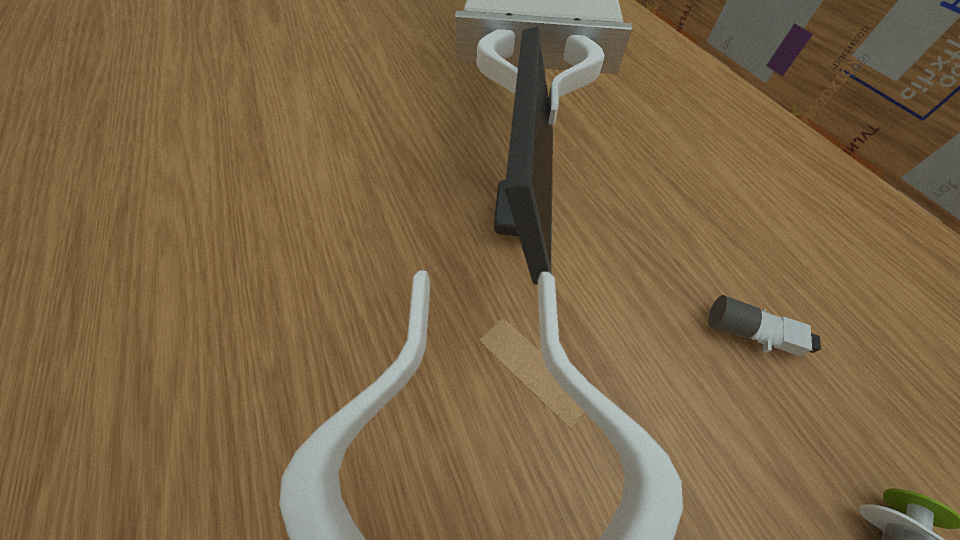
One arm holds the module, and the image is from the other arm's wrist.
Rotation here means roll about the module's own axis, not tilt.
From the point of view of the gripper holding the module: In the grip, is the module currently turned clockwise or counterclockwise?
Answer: clockwise

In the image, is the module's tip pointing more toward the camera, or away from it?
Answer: toward

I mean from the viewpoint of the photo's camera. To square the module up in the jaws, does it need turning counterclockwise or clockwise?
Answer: clockwise
